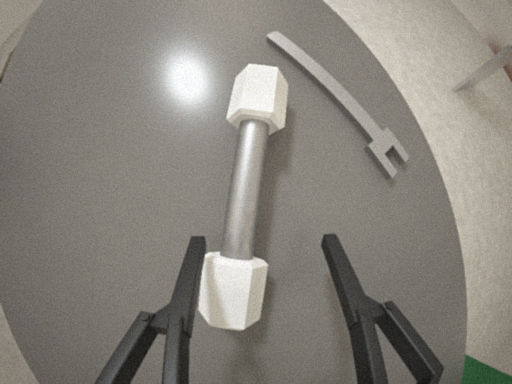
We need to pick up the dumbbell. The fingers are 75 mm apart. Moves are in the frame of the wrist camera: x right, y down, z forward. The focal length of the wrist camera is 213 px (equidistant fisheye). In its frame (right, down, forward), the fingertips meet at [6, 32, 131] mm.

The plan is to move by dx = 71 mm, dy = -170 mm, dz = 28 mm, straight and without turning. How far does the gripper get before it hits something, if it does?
About 95 mm
